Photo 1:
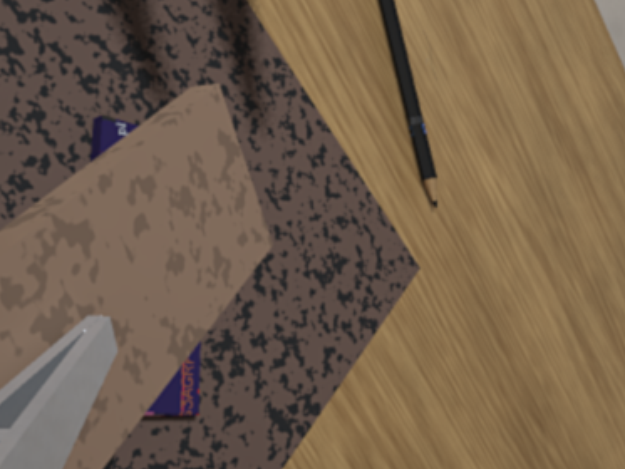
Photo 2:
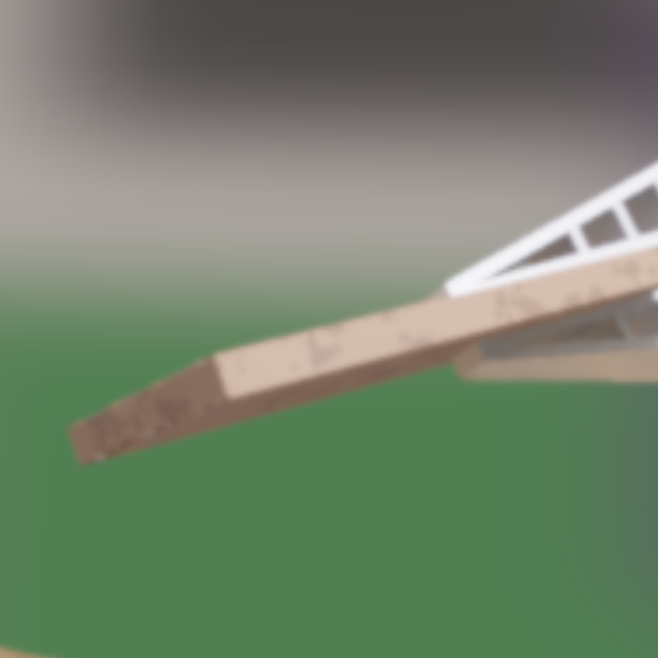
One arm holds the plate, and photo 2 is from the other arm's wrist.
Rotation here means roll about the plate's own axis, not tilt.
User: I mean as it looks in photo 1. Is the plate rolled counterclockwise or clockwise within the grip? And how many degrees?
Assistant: counterclockwise, 9°
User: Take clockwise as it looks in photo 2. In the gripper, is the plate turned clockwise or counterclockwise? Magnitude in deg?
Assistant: clockwise, 9°
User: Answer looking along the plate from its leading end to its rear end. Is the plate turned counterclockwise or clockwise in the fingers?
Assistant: clockwise
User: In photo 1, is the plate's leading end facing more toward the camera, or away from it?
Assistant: away
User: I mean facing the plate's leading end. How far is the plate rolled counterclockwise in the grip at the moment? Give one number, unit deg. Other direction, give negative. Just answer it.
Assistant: -9
